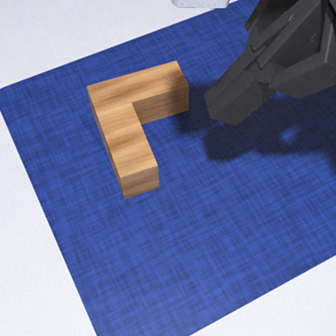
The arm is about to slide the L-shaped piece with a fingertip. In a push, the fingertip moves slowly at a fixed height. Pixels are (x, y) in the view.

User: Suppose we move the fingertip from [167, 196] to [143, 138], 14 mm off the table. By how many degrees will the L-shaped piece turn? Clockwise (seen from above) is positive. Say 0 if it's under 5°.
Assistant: 0
